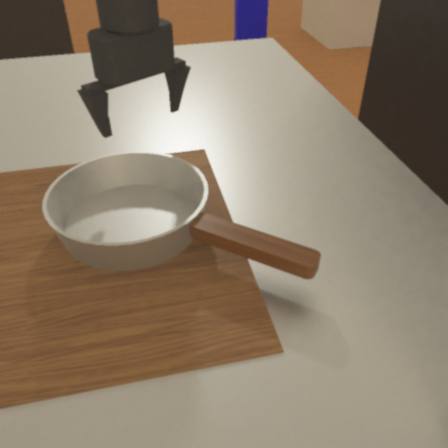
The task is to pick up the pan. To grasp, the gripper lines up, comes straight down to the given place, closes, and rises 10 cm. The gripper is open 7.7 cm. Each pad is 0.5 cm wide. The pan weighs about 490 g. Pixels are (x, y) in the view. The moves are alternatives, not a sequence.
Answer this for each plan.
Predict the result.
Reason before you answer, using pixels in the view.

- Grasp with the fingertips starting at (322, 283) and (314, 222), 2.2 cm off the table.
Way in: clear.
The fingers overlap it by 1.2 cm from their tips.
They only catch its edge, so the first finger pushes it aside.
Answer: A finger catches its edge, and pushes it aside.

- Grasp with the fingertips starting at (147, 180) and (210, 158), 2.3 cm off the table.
Way in: clear.
The fingers overlap it by 1.5 cm from their tips.
Width at the pads: 0.9 cm
Once gripped, the pads press on it about 30° from head-on.
Weight: about 490 g
Center of mass: (137, 215), 7.2 cm horizontally from the middle of where it's gripped
That's more twist than the pads can resist.
Answer: It swings in the fingers, since they grip too far from its center of mass.
